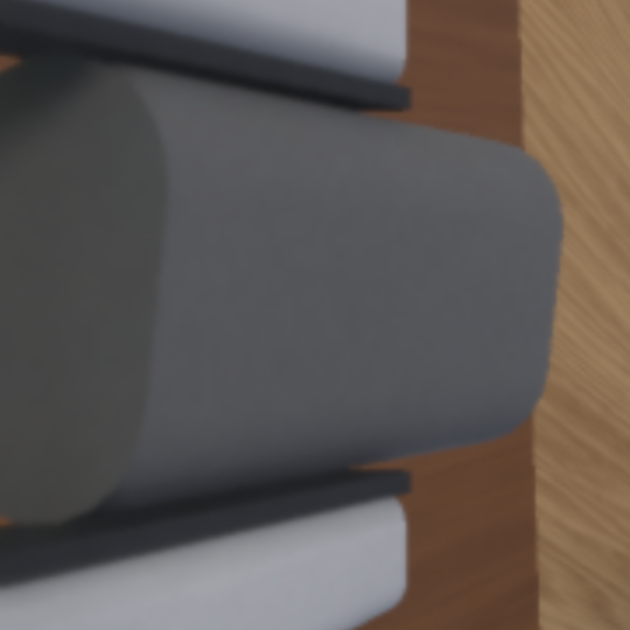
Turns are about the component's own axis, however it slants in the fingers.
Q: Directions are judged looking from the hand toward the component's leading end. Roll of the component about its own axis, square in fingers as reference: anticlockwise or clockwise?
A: Clockwise
